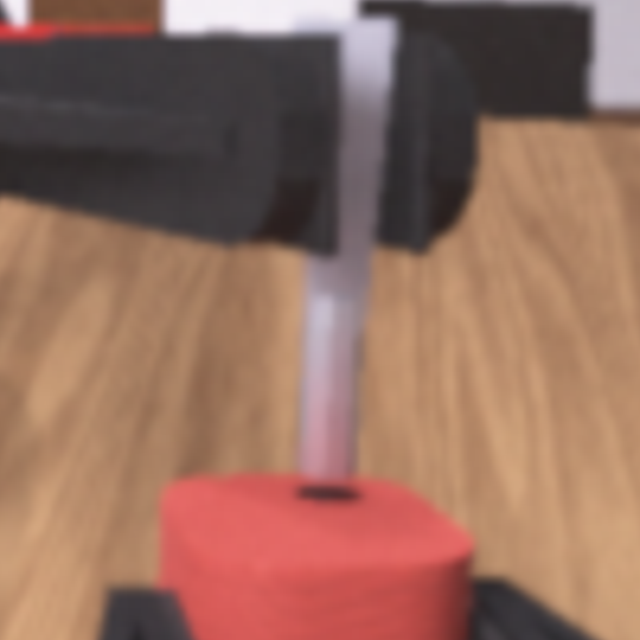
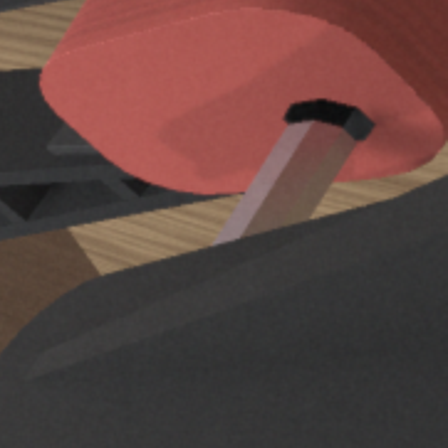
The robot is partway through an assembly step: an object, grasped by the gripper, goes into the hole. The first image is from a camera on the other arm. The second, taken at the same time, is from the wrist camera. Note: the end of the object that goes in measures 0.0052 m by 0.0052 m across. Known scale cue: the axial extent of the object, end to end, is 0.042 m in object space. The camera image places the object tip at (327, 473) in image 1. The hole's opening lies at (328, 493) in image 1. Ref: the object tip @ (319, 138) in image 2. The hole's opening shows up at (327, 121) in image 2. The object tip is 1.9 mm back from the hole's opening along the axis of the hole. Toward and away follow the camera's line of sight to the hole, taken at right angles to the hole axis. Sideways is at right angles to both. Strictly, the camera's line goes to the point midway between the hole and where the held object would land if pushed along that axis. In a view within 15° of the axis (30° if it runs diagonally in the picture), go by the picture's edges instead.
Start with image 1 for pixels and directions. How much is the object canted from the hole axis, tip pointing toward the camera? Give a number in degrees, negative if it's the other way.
0

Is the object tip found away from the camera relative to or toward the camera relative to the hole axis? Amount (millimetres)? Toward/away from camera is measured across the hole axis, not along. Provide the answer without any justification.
Away, 0.3 mm
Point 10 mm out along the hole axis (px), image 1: (334, 387)
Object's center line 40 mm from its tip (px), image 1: (342, 35)
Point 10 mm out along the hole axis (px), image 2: (267, 218)
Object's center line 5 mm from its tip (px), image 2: (288, 187)
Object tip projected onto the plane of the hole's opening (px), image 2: (330, 120)
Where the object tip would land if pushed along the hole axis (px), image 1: (326, 492)
